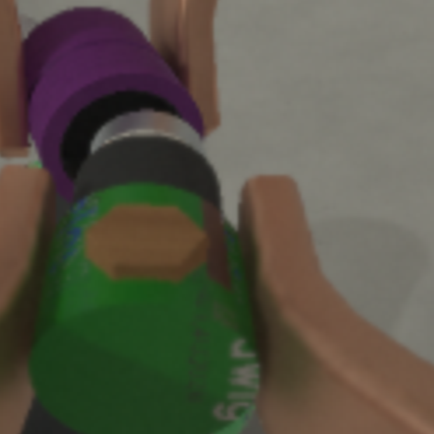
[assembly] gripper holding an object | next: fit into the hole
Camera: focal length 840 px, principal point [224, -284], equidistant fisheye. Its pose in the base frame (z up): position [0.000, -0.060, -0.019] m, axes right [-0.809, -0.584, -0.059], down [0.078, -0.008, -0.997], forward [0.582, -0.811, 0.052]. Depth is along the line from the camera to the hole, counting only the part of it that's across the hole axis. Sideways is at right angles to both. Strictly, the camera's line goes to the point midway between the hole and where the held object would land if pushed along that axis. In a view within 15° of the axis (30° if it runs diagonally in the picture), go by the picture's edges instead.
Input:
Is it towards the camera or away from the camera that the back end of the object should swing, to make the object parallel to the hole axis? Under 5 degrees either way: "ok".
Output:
away
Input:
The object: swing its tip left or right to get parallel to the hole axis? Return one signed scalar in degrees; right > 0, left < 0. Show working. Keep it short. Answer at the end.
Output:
Tip at [148, 157]
30 mm back along its center line: [145, 310]
If it were straight, that would be at [241, 304]
The difference has a component of 84.0 px left
At about 10.18 px/mm, that's 84.0 / 10.18 = 8.3 mm
Its back end leans asin(8.3 / 30) = 16° that way, so its tip points right
Answer: -16
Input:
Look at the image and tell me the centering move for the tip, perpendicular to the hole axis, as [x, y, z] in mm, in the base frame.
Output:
[0.9, 0.9, -2.4]
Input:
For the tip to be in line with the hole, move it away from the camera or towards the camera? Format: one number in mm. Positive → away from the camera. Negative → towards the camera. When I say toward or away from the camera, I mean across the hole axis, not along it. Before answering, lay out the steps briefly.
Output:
Tip at [148, 157], hole at [124, 146]
Gap along the axis ≈ 7.2 mm
Pushed straight in, it lands at [132, 130]
Its miss has a component of 10.6 px towards the camera
Scale that way ≈ 6.0 px/mm
Offset = 10.6 / 6.0 = 1.8 mm
Answer: 1.8
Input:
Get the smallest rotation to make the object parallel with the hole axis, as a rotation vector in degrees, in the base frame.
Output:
[-3, -1, 18]
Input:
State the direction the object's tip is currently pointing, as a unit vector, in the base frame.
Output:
[0.63, -0.77, 0.08]
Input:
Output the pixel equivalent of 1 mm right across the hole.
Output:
7.3
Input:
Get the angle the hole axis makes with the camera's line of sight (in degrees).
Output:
35 degrees
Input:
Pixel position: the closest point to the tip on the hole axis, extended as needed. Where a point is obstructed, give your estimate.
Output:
[139, 173]
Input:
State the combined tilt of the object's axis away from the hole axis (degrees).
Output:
18 degrees
